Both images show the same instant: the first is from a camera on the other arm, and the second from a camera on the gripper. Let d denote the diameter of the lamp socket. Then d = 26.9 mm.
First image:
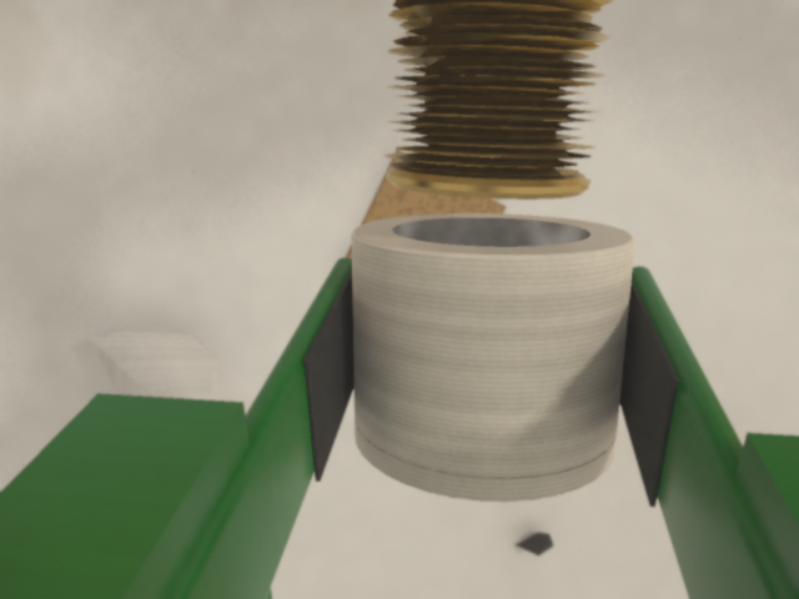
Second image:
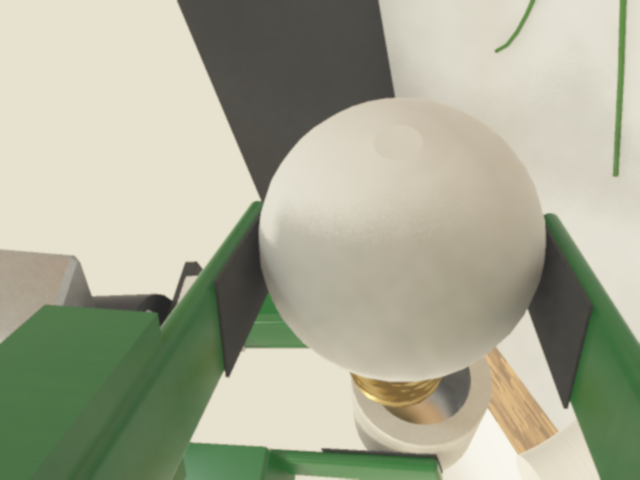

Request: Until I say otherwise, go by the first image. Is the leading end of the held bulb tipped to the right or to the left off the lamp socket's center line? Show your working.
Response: Leading end at [485, 186]
10 mm back along its center line: [491, 103]
If it were straight, that would be at [488, 103]
The difference has a component of 2.9 px to the right
At about 8.31 px/mm, that's 2.9 / 8.31 = 0.3 mm
Its rear end leans asin(0.3 / 10) = 2° that way, so its leading end points to the left
Final answer: Left

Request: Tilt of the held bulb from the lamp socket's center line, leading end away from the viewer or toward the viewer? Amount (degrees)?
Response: Away, 1 degree

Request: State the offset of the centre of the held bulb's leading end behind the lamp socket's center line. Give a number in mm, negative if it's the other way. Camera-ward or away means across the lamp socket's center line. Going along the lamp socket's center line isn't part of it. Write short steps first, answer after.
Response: The first image: leading end at [485, 186], lamp socket at [489, 230]
The second image: leading end at [395, 360], lamp socket at [419, 374]
Let g be the gap along the axis, d the offset away from the first image's camera, and s the offset to the right in the first image
s ≈ -0.7 mm
In the first image it looks 5.4 mm out along the axis: 0.99 g + 0.14 d = 5.4
In the second image it looks -6.8 mm across the axis (right is positive): 0.99 d + 0.14 s = -6.8
Solving: g = 6.4 mm, d = -6.8 mm
Final answer: -6.8
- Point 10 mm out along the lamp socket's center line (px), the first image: [492, 155]
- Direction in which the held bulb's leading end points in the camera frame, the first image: [-0.03, 0.96, 0.28]
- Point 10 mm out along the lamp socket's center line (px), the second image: [422, 359]
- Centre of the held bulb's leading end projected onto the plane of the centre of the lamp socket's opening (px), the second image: [394, 370]
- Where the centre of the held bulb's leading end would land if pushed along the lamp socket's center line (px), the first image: [483, 237]

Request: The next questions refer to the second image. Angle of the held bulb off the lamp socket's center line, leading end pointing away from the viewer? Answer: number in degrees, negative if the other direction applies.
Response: 2

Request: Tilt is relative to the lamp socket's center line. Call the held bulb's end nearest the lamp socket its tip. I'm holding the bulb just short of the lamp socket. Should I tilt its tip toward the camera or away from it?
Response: Toward the camera.

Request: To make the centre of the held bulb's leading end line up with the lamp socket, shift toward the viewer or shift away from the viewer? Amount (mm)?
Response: Toward, 0.1 mm
